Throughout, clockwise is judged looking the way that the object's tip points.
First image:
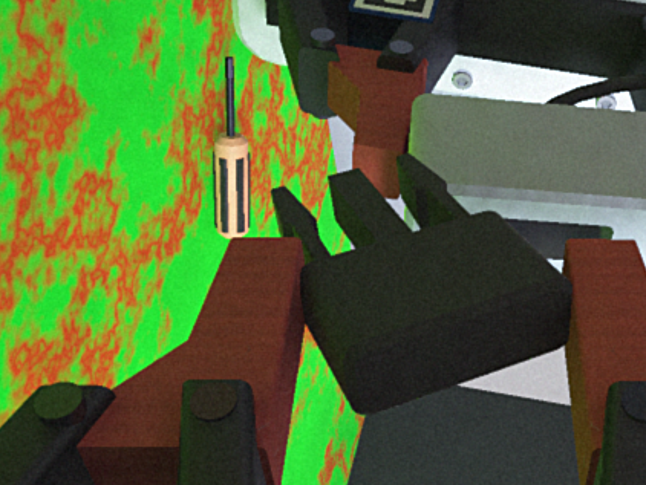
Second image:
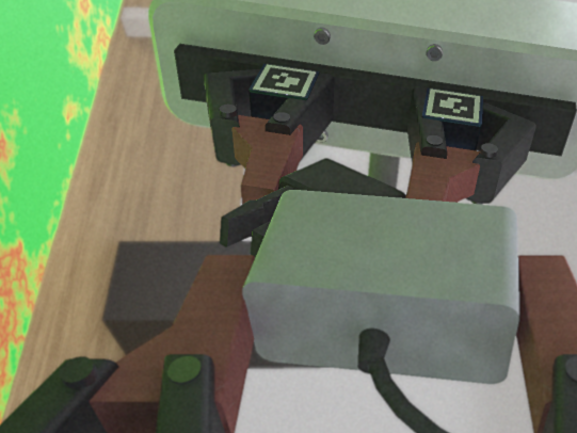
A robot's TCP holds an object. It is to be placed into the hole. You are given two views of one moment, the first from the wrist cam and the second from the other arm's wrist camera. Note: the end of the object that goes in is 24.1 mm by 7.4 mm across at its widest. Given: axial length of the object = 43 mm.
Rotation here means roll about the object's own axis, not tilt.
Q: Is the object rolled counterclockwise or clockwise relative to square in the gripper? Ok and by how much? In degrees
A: 5 deg counterclockwise
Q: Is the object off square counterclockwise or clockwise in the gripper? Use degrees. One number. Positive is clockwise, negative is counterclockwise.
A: -5
